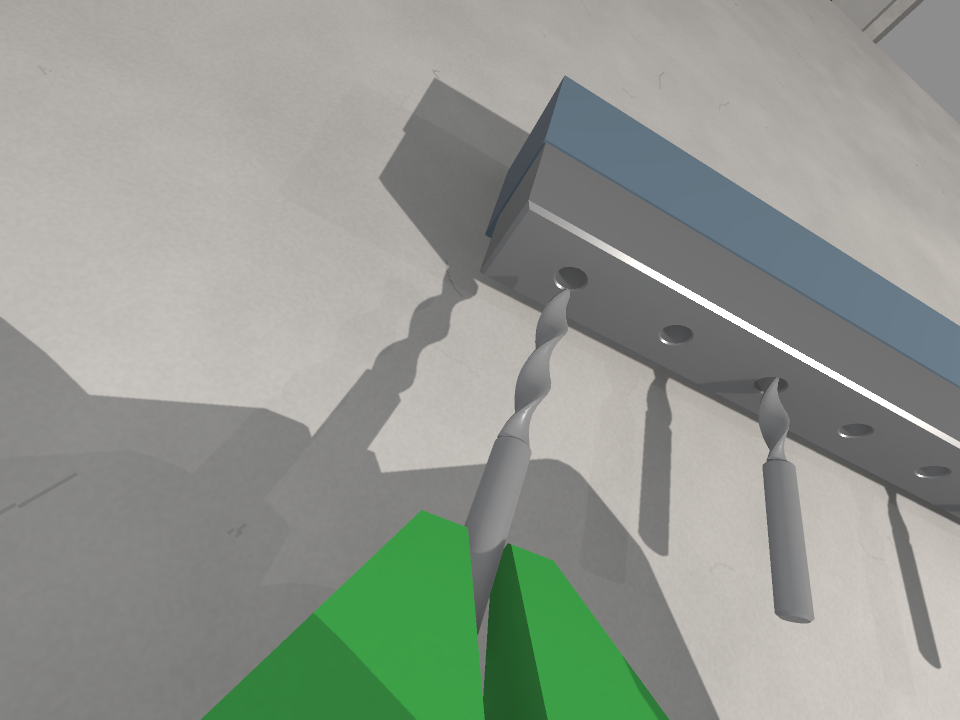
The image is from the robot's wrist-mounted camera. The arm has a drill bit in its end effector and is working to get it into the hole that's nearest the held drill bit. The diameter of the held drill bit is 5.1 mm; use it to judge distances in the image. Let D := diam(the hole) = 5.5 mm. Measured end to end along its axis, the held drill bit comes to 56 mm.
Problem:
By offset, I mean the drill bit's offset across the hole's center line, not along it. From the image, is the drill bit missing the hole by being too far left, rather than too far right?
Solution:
Yes
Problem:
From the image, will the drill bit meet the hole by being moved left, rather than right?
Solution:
No
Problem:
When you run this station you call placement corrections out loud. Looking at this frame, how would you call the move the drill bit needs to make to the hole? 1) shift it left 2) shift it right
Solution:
2
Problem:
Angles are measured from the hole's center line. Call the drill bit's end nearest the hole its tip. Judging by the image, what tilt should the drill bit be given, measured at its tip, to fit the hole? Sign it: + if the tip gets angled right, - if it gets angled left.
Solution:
-4°
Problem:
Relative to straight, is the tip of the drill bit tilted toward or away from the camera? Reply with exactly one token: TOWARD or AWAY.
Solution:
AWAY
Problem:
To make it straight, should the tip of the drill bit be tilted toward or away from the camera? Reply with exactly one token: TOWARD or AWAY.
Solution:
TOWARD
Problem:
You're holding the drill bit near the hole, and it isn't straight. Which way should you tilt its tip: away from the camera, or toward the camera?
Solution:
toward
